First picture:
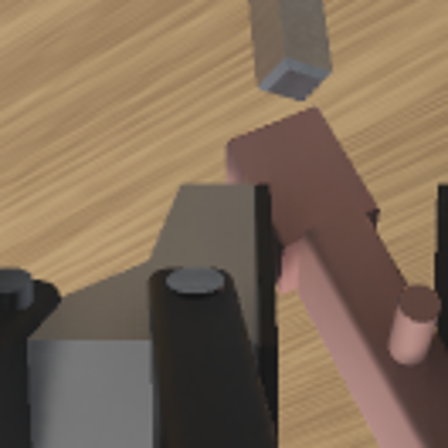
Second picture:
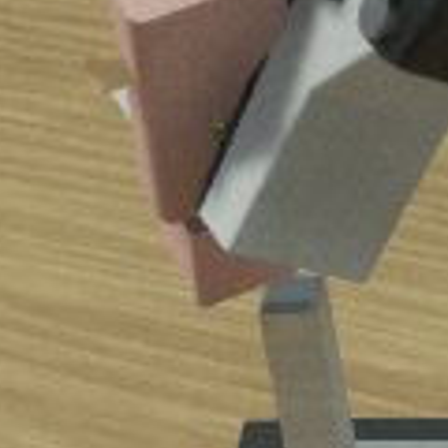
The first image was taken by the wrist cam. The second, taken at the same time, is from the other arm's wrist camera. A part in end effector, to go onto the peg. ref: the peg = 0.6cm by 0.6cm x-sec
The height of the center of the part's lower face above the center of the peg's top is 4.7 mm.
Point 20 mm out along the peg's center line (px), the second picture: [259, 121]
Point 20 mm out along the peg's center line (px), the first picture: [314, 252]
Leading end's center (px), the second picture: [230, 250]

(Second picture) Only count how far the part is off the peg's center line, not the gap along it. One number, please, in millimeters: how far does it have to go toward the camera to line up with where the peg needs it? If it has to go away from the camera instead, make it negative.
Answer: +2 mm

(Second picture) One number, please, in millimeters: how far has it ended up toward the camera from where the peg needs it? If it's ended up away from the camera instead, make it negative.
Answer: -2 mm
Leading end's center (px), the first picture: [270, 148]
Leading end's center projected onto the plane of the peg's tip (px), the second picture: [237, 287]
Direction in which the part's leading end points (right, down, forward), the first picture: [-0.42, -0.70, 0.58]
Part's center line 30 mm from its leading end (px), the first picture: [412, 398]
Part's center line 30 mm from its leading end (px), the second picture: [208, 69]
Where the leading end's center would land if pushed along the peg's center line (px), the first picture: [266, 112]
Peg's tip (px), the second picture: [290, 287]

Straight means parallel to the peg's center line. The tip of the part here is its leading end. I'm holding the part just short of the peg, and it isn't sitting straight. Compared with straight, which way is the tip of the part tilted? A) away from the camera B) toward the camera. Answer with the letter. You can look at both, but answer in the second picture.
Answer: A

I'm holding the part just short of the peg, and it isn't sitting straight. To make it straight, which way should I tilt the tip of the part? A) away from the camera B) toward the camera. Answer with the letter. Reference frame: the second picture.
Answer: B

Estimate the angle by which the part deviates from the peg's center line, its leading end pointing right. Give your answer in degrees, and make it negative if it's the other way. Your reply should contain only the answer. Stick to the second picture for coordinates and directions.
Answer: -3

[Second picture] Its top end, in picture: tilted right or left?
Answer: right
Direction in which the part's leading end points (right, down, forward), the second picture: [0.08, 0.60, 0.79]

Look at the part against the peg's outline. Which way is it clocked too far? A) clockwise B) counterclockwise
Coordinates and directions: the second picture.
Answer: B

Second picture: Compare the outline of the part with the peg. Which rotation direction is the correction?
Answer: Clockwise
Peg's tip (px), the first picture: [295, 85]
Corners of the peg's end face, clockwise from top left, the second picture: [272, 274], [315, 273], [309, 301], [265, 302]
